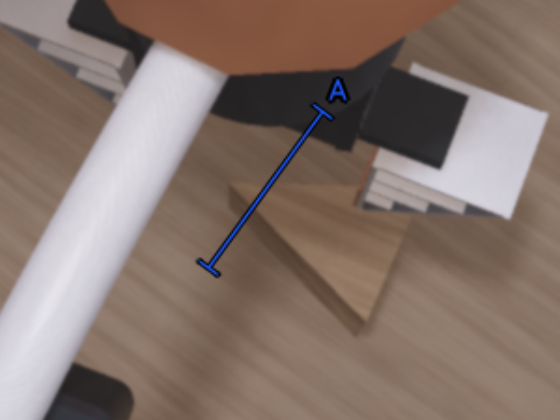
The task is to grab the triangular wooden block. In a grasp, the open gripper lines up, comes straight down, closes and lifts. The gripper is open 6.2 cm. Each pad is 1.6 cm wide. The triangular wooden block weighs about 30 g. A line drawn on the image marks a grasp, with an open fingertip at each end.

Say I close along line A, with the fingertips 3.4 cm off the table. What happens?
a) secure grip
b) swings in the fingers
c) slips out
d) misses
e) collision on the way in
a
